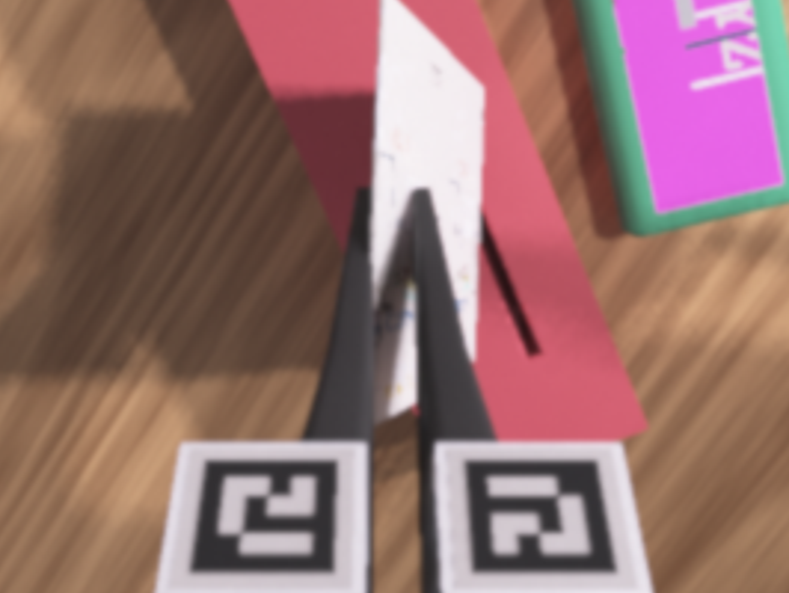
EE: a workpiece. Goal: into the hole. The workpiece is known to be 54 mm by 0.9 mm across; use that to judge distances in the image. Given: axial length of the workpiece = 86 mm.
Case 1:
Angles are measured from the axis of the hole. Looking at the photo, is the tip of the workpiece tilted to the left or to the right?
To the right.
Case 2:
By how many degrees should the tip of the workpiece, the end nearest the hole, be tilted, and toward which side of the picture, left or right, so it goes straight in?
11° to the left
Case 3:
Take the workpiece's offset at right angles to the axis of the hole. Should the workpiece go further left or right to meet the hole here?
right
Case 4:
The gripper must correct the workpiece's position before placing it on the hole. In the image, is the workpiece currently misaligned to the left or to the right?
To the left
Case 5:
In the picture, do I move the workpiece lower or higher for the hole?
Move it lower in the picture.
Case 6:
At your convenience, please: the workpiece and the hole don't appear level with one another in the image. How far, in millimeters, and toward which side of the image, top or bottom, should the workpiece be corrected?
Toward the bottom, 3.4 mm
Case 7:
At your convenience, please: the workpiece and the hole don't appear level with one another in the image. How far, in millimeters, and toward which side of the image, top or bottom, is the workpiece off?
Toward the top, 3.4 mm
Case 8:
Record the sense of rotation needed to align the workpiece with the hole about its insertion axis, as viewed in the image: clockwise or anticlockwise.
anticlockwise
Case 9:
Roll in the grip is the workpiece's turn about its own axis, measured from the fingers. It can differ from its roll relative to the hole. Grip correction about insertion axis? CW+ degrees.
-2°
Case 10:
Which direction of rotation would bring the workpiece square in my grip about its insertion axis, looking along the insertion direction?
Counterclockwise
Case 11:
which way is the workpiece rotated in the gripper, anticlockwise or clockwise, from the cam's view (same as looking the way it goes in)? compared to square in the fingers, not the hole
clockwise
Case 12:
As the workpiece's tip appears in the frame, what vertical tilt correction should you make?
Tip tilted up
